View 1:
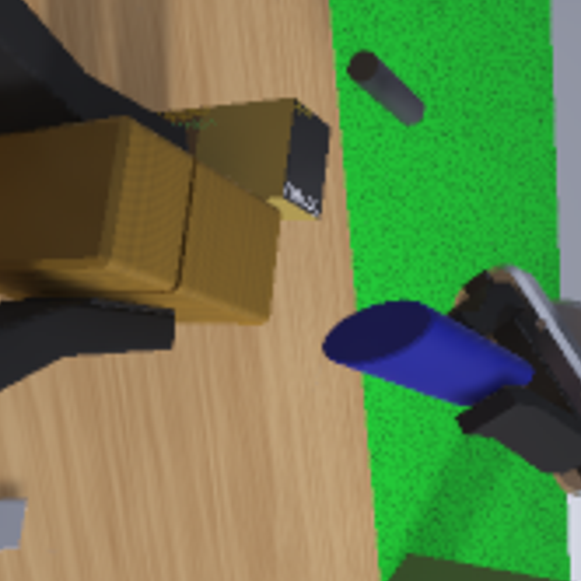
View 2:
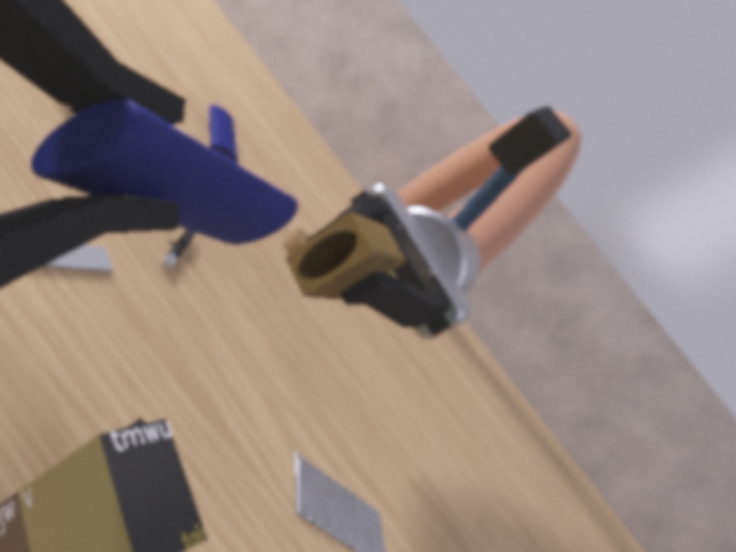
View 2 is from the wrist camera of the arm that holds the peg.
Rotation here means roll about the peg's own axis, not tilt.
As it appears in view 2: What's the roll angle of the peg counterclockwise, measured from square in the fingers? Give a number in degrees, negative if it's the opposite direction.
18
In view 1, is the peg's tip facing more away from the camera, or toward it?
toward
